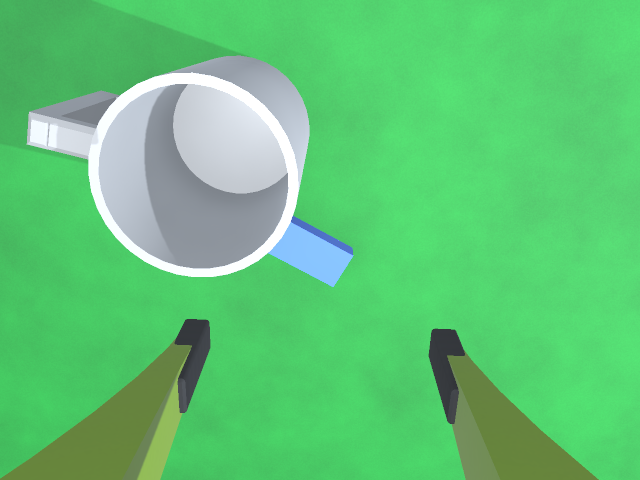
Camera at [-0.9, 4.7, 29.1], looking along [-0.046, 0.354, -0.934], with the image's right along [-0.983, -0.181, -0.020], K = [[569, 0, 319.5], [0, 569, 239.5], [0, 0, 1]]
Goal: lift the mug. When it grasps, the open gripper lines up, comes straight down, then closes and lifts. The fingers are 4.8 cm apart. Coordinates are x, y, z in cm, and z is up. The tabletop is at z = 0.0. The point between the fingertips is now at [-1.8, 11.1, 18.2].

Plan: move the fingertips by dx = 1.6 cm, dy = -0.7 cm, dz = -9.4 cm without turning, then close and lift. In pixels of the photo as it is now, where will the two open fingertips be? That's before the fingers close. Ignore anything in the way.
[219, 179] and [350, 184]

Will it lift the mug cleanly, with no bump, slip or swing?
Yes.
